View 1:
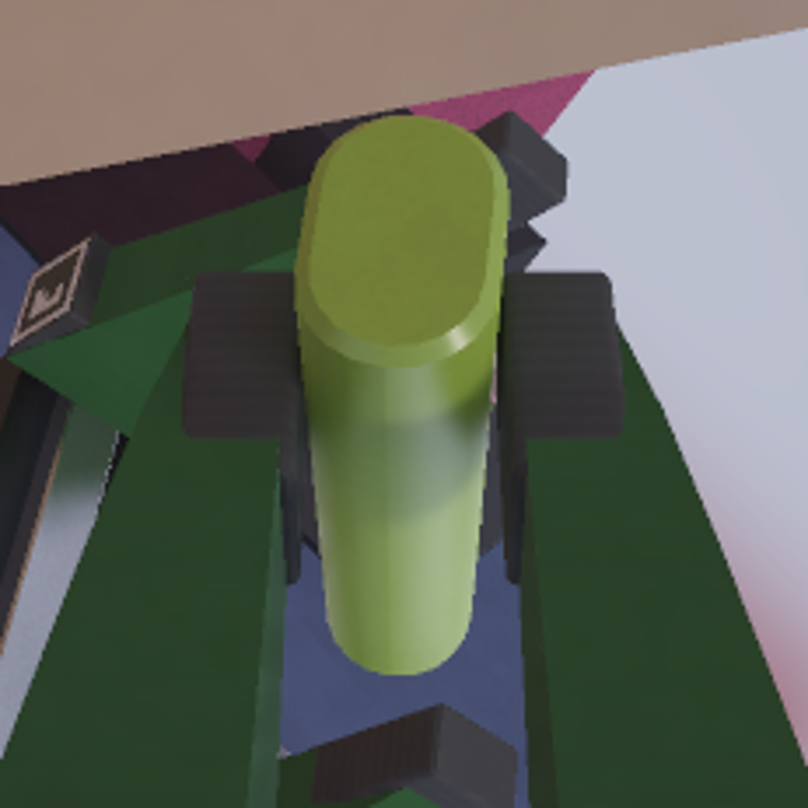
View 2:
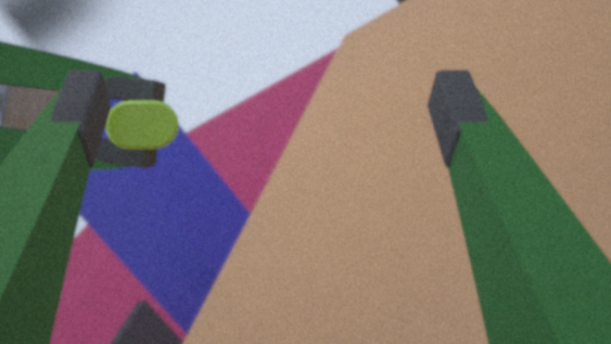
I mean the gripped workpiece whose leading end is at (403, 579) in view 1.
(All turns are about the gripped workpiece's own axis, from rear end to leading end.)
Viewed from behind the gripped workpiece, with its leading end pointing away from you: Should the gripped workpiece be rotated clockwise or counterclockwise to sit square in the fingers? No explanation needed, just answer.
Counterclockwise
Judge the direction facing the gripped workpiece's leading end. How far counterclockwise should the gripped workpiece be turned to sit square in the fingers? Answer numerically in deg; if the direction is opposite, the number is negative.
-7
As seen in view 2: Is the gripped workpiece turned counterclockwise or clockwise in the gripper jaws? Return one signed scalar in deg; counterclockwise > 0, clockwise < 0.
7
